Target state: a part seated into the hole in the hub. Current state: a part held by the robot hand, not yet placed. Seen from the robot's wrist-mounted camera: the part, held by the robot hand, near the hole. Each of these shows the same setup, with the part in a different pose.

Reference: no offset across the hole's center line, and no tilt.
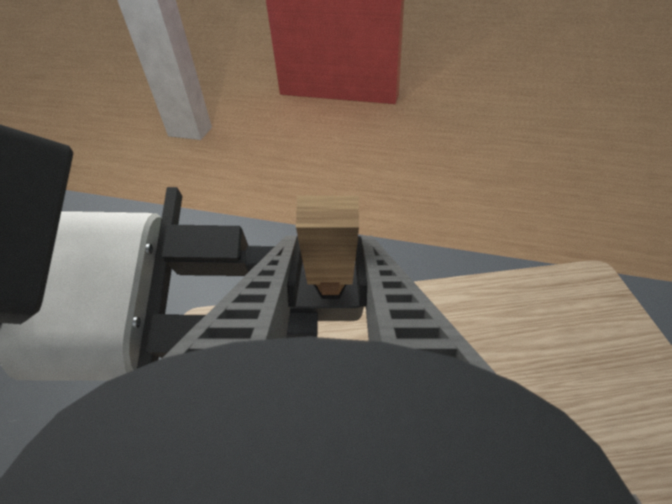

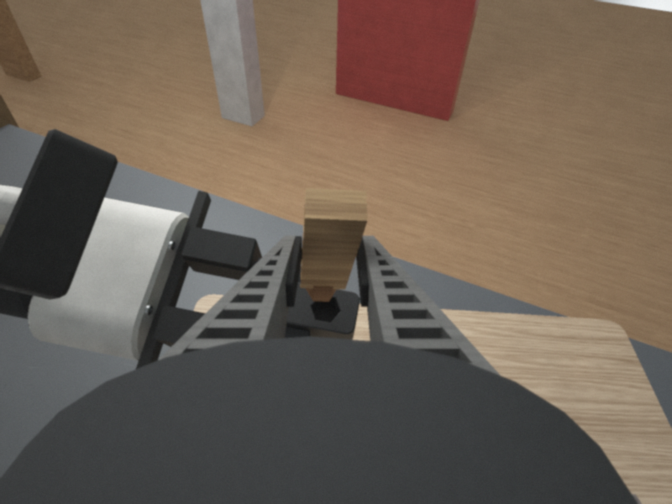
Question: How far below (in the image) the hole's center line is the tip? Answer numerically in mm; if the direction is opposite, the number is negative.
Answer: -2

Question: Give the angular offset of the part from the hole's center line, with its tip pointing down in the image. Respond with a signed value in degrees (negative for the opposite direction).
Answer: +5
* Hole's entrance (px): (325, 308)

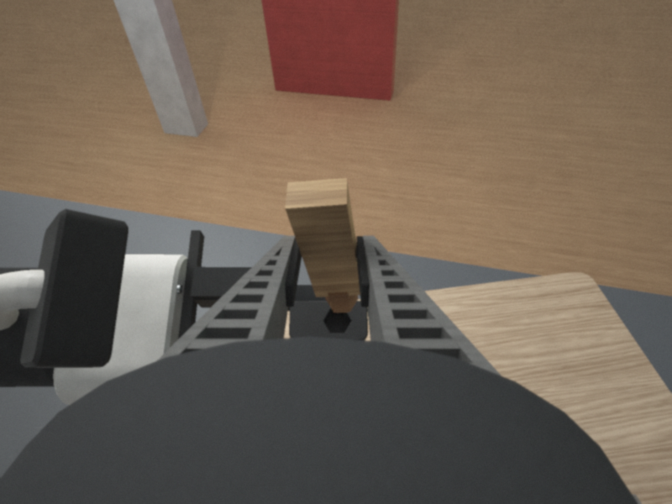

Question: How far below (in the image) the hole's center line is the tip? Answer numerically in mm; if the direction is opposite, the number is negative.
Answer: 0

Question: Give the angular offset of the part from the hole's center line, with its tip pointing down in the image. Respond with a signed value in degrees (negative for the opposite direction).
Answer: +14
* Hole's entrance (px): (337, 320)

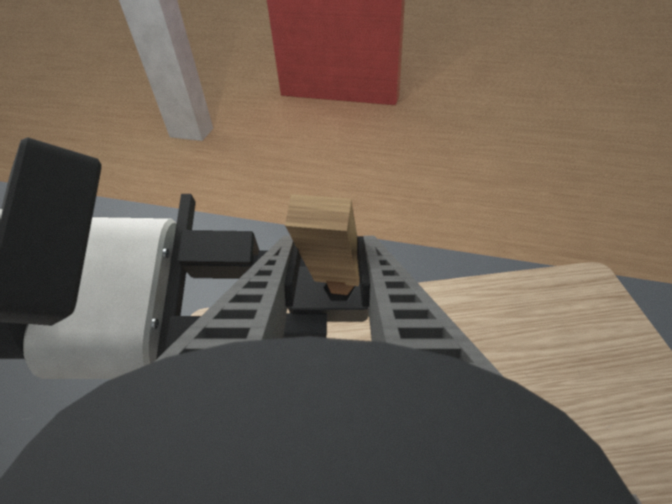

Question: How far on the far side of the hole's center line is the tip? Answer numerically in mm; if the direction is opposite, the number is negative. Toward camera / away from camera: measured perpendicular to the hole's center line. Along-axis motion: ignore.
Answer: -1

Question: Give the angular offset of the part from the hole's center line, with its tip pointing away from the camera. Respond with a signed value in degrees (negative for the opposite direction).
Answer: +1
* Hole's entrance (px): (339, 287)

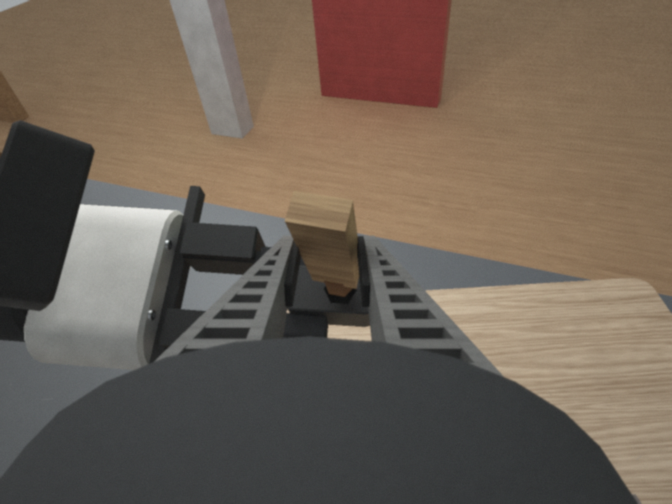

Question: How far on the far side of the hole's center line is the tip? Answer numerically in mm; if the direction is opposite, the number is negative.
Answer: +2

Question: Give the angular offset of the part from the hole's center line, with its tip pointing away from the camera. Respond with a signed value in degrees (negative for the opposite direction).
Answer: -1
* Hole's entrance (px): (340, 289)

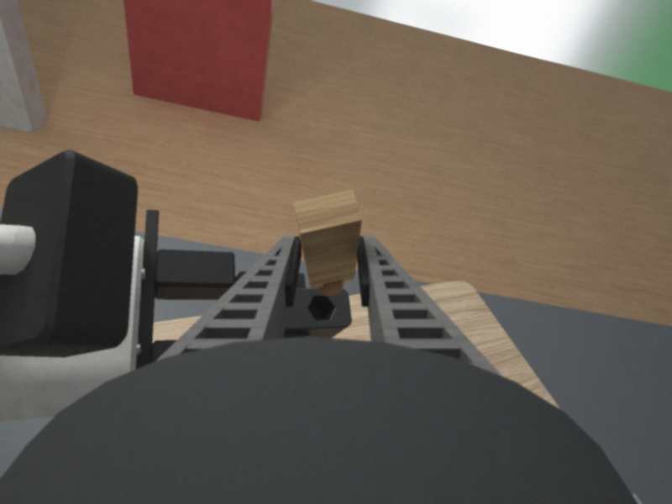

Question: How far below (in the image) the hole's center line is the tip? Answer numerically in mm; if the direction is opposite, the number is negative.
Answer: -2

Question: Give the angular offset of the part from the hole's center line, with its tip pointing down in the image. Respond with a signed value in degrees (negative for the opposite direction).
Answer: -3
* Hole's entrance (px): (322, 307)

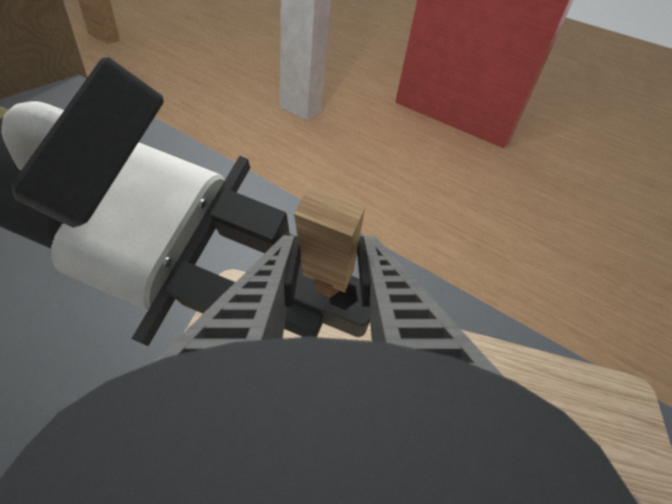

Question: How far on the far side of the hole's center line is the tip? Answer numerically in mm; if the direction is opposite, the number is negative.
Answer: +2

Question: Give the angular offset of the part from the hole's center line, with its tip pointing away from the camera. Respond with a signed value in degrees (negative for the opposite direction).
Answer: 0
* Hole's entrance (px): (343, 295)

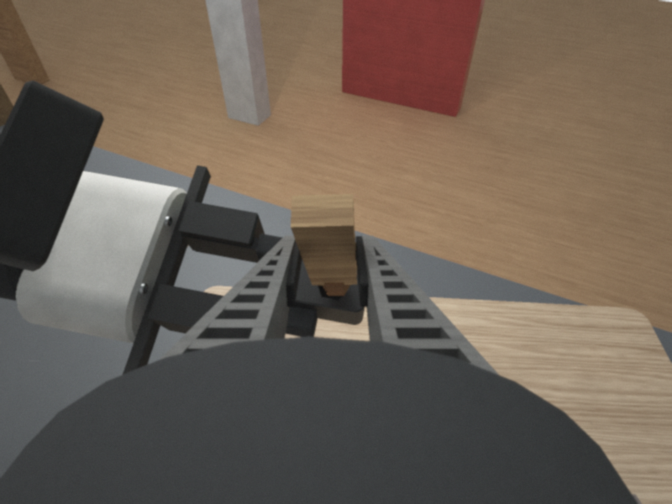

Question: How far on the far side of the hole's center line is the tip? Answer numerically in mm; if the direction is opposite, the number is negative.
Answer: -1

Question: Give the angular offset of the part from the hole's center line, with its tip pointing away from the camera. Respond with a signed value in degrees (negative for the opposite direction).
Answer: -1
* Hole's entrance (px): (333, 285)
